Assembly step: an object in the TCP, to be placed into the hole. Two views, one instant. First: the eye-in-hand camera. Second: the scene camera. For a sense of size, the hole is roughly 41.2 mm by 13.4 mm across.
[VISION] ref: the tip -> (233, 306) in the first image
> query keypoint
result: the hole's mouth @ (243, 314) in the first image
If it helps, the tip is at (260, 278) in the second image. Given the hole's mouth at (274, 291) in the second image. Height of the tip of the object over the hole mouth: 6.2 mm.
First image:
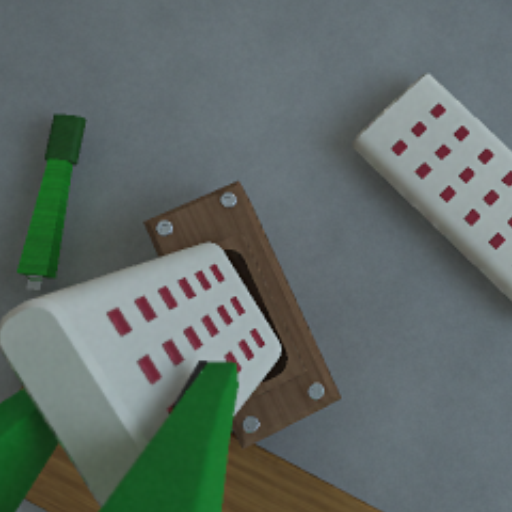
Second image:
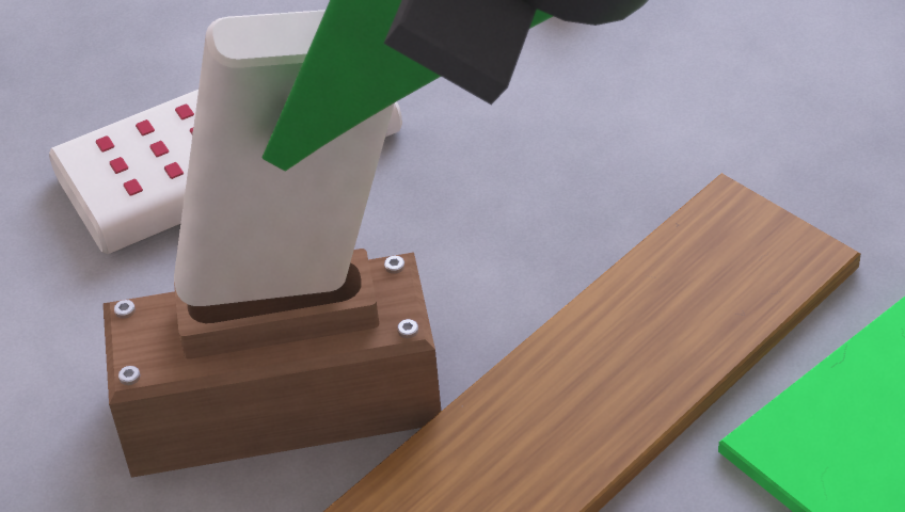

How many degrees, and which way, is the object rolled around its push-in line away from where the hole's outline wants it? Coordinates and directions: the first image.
5° counterclockwise.
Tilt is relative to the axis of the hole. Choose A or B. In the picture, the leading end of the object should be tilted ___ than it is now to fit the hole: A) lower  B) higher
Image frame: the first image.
A
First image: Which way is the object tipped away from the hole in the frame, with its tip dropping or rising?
rising
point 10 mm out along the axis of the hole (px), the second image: (268, 262)
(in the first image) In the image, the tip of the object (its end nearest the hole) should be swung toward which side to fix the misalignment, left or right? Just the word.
left
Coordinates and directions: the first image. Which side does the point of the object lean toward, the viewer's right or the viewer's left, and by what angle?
The viewer's right, 6°
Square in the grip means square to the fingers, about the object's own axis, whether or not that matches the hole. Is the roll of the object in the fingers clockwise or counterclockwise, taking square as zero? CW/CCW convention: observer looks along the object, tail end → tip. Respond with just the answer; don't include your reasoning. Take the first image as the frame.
counterclockwise
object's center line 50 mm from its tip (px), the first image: (172, 349)
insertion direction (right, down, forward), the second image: [0.06, 0.68, 0.73]
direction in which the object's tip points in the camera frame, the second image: [-0.19, 0.53, 0.83]
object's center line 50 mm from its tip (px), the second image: (285, 155)
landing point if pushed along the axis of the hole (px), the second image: (263, 296)
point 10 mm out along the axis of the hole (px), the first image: (238, 311)
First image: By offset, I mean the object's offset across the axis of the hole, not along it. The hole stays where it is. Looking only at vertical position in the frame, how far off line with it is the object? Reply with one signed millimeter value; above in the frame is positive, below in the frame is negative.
+1.8 mm
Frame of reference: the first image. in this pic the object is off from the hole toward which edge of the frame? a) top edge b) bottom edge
a
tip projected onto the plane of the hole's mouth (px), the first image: (237, 308)
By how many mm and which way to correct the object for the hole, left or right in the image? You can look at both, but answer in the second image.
2.6 mm right
